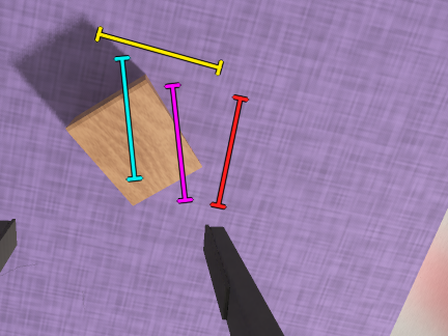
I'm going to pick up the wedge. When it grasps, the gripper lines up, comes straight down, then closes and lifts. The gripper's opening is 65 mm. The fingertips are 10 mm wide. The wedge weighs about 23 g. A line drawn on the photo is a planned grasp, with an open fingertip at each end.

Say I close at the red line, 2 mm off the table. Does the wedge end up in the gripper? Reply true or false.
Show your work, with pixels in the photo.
Open fingertips: [218, 205] and [240, 98]
Way in: clear.
Between the pads: nothing. They close 9 mm to the side of it.
Answer: false
